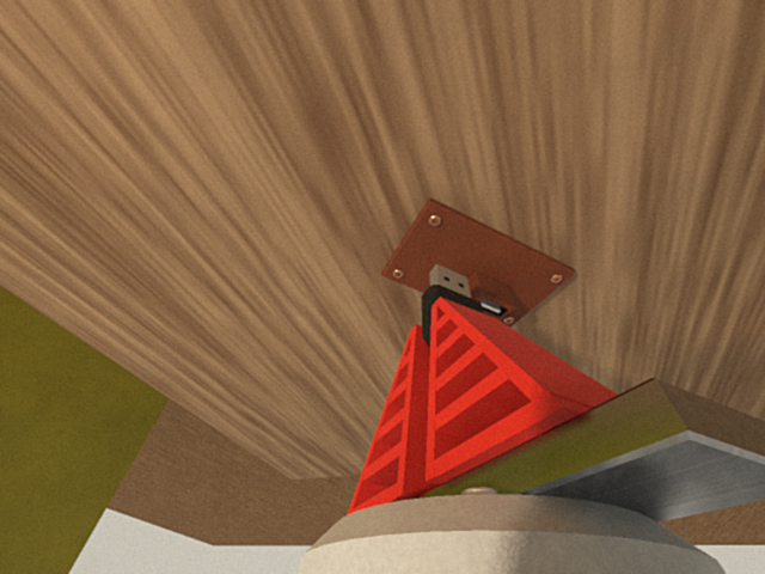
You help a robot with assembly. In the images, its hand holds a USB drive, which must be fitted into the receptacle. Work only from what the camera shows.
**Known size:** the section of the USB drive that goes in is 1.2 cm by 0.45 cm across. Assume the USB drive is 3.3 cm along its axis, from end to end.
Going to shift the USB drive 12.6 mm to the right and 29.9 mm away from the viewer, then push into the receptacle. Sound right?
Yes. It's already straight, so go ahead.
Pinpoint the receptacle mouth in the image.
(491, 307)
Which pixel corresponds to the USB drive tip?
(448, 275)
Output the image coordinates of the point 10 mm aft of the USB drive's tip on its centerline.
(451, 296)
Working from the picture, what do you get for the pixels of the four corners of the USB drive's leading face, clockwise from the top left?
(436, 263), (467, 277), (459, 286), (429, 272)
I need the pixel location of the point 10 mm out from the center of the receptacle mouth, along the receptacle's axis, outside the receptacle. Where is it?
(496, 327)
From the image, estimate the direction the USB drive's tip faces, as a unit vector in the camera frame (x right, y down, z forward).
[0.07, -0.67, 0.73]
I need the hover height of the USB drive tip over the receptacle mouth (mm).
10.4 mm
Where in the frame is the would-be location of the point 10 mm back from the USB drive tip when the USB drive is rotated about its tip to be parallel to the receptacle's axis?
(451, 296)
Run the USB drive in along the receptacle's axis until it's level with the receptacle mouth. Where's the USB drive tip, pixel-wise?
(446, 255)
